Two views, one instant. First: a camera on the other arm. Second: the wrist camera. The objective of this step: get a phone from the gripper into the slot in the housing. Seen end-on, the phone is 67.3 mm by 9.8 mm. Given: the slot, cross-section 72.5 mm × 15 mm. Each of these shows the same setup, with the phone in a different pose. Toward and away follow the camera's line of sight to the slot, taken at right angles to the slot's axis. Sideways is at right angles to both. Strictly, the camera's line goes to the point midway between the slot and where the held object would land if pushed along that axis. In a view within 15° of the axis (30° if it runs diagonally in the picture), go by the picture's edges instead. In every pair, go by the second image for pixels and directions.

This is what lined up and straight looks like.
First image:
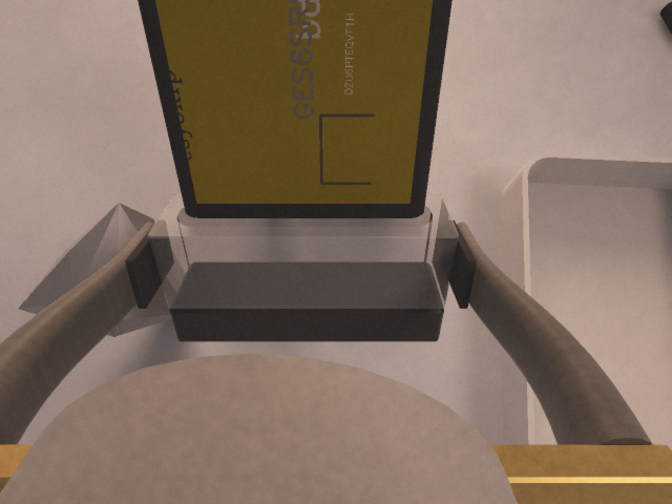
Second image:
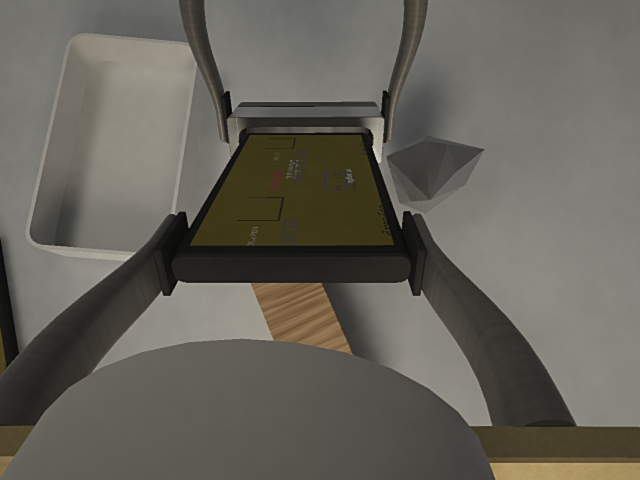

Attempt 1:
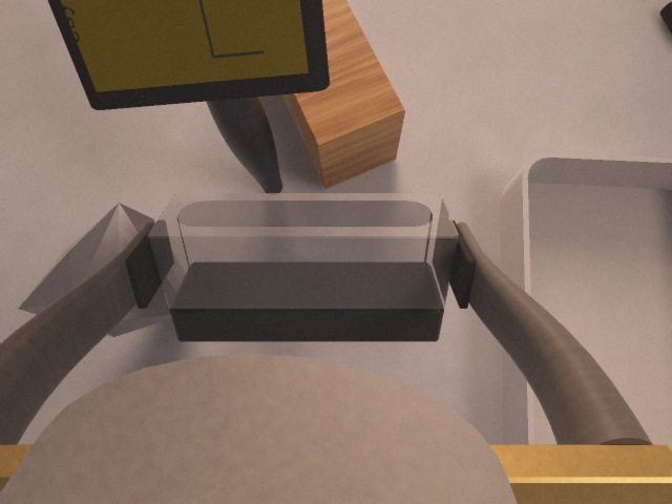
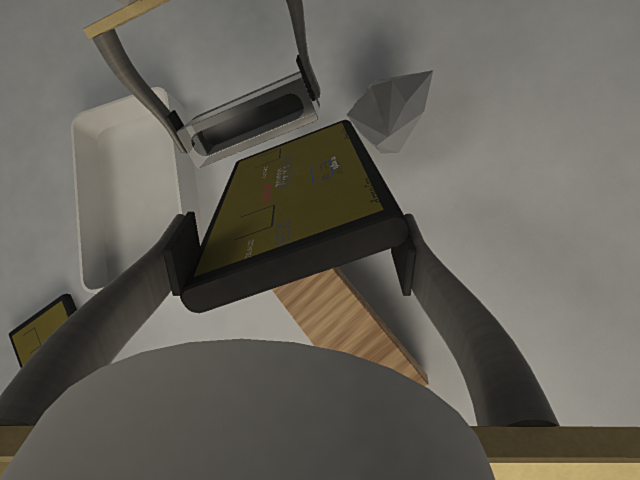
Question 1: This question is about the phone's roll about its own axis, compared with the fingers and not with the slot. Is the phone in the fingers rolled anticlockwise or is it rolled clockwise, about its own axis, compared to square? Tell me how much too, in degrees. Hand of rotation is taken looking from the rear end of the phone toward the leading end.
Anticlockwise, 20 degrees

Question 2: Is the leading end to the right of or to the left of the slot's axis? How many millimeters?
Right, 28.8 mm

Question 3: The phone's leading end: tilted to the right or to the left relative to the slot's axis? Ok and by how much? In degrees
Left, 3 degrees

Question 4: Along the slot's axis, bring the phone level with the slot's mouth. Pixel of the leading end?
(297, 134)

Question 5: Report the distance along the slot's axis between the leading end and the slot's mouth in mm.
28.1 mm

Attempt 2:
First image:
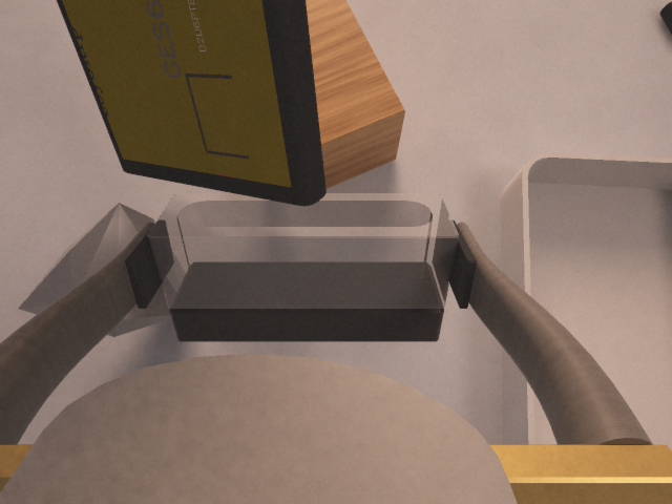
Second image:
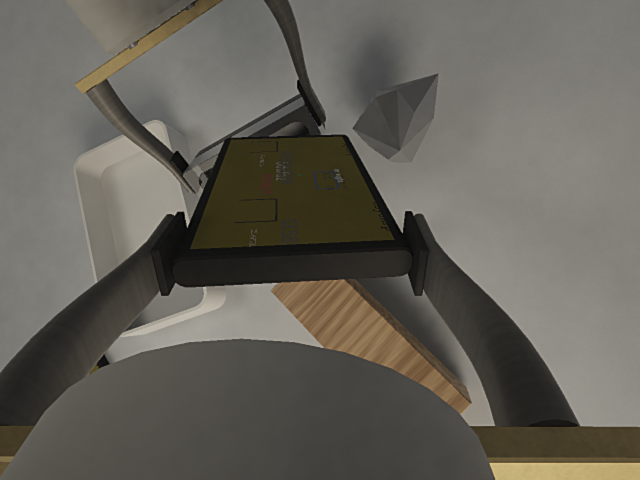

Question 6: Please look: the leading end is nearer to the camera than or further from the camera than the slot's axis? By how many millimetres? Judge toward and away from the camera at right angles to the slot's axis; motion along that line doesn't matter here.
Nearer, 18.1 mm

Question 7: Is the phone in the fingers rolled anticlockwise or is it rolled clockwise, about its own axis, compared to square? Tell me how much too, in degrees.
0 degrees

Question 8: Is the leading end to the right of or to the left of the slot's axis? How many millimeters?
Right, 15.7 mm

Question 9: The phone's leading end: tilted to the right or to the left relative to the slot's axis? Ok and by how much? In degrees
Left, 3 degrees

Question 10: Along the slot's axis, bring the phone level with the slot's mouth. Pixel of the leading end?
(288, 138)

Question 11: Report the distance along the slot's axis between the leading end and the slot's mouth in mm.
10.3 mm

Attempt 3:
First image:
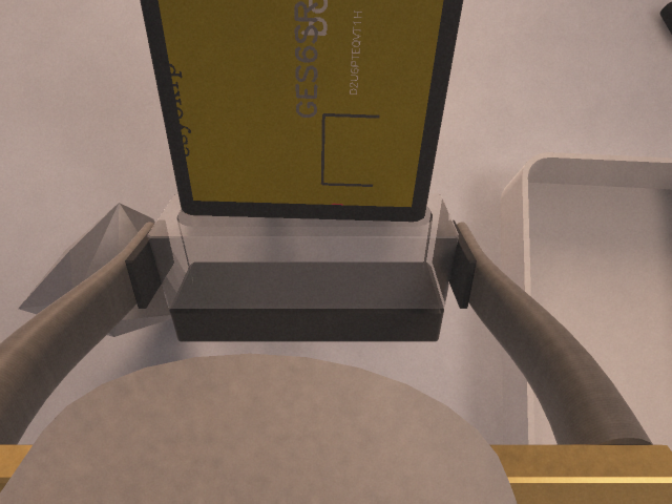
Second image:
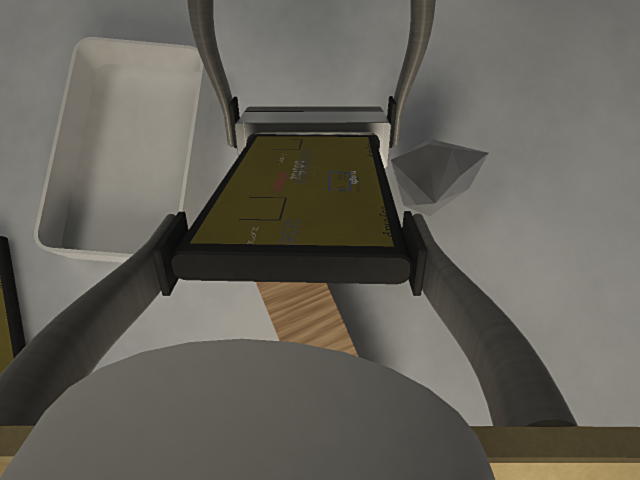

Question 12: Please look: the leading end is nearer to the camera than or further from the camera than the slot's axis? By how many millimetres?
Nearer, 2.2 mm

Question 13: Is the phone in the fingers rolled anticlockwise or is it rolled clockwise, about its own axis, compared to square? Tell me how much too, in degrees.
0 degrees

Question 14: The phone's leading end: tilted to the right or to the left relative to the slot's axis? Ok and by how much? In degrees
Right, 2 degrees

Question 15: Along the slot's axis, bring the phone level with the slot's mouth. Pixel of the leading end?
(313, 142)

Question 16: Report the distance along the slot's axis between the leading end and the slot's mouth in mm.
1.9 mm
